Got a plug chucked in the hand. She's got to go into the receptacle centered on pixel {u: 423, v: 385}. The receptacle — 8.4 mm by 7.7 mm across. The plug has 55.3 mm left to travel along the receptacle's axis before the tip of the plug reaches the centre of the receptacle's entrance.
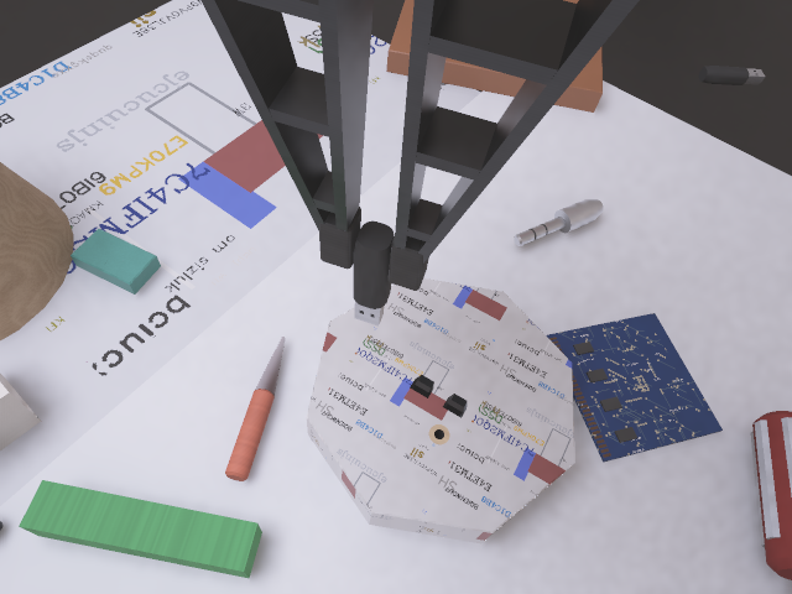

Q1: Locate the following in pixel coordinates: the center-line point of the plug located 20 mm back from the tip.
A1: (372, 279)

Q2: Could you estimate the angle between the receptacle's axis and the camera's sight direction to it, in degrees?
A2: 26

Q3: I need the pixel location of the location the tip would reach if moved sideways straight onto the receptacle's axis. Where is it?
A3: (445, 313)

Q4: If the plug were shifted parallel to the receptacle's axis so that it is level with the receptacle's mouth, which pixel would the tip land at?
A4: (362, 385)

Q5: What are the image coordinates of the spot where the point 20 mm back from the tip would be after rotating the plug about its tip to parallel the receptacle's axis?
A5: (374, 276)

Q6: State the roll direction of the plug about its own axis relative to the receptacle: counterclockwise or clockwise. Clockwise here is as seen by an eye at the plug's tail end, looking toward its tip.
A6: Counterclockwise

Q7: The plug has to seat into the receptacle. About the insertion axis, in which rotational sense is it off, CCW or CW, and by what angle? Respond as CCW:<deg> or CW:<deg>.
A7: CCW:12

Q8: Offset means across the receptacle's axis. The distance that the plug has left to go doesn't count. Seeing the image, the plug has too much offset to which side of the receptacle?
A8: The left

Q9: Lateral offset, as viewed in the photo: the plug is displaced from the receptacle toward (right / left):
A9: Left

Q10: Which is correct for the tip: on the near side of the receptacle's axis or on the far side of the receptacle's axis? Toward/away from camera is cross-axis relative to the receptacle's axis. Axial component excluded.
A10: Near side

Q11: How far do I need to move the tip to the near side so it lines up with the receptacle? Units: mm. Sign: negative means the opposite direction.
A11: -5.6

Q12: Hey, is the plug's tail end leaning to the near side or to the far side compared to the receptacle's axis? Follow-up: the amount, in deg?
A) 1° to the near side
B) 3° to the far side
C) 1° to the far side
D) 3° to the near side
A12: D

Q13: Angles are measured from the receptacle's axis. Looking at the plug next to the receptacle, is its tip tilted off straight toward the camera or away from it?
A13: Its tip is tilted off away from the camera.
